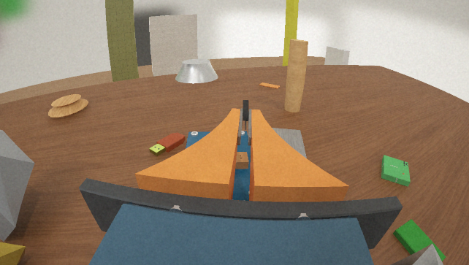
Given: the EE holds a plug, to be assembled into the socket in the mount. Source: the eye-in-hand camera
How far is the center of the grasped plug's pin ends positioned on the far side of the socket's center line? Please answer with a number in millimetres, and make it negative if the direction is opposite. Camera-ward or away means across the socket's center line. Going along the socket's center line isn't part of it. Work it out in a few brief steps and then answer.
Tip at (245, 129), socket at (240, 156)
Gap along the axis ≈ 20.8 mm
Pushed straight in, it lands at (244, 157)
Its miss has a component of 0.1 px to the near side
Scale that way ≈ 0.87 px/mm
Offset = 0.1 / 0.87 = 0.1 mm
Final answer: -0.1
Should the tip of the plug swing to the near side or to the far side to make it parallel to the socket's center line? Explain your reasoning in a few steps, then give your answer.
Tip at (245, 129)
10 mm back along its center line: (245, 113)
If it were straight, that would be at (246, 115)
The difference has a component of 2.5 px to the far side
At about 0.68 px/mm, that's 2.5 / 0.68 = 3.7 mm
Its tail end leans asin(3.7 / 10) = 22° that way, so its tip points to the near side
Final answer: far side
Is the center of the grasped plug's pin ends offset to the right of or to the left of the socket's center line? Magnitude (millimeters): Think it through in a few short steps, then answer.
Tip at (245, 129), socket at (240, 156)
Gap along the axis ≈ 20.8 mm
Pushed straight in, it lands at (244, 157)
Its miss has a component of 3.2 px right
Scale that way ≈ 1.5 px/mm
Offset = 3.2 / 1.5 = 2.1 mm
Final answer: 2.1 mm right
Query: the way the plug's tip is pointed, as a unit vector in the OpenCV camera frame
[0.00, 1.00, 0.07]
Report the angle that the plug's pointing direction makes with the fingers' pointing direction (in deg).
112
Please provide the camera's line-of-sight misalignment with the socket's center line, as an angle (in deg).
54
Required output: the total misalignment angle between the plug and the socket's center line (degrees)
22
